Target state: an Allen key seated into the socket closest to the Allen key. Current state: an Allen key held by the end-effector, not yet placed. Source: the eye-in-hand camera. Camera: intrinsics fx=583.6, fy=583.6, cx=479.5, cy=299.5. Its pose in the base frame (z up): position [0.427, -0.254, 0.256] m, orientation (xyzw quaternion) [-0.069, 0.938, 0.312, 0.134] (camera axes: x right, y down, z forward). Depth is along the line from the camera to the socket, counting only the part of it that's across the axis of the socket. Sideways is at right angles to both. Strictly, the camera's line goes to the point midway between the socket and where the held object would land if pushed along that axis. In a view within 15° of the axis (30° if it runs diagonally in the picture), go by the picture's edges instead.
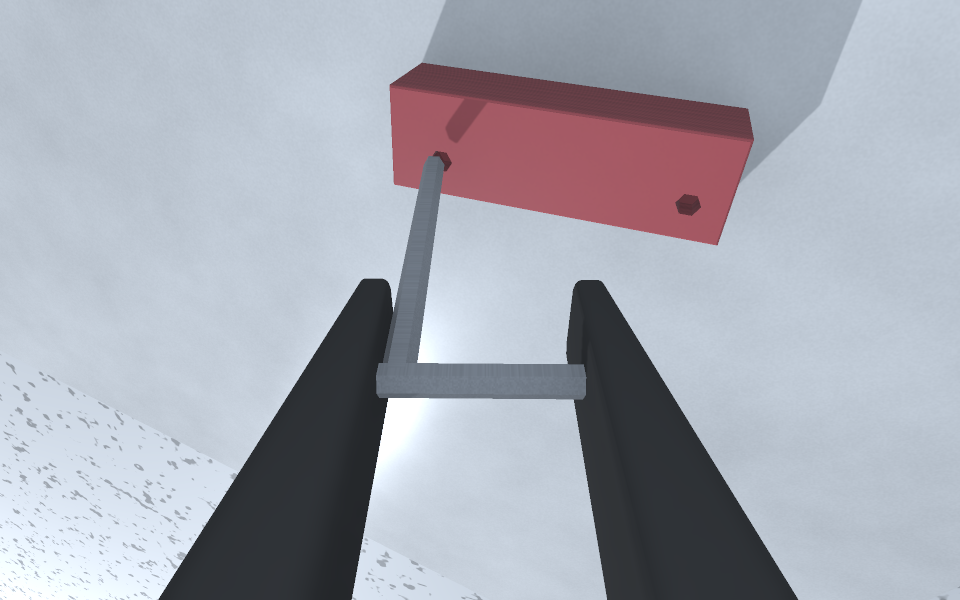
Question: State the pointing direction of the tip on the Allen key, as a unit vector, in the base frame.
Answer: [0.29, 0.01, -0.96]

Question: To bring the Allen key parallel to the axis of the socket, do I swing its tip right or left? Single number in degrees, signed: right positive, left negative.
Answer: 13

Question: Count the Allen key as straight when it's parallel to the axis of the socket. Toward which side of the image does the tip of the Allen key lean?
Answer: Left

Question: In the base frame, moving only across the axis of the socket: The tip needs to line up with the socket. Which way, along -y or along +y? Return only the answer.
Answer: +y

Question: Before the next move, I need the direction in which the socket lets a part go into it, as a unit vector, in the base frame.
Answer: [0.00, 0.00, -1.00]

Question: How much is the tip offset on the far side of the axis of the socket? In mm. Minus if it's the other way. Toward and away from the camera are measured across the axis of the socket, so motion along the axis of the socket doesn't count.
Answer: -0.7
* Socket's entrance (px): (441, 161)
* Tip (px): (434, 164)
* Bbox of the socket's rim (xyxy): [430, 151, 451, 171]
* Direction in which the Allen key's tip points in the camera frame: [0.01, -0.59, 0.80]
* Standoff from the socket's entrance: 4.2 mm
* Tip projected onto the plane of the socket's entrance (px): (440, 157)
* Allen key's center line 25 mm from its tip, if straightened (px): (386, 216)
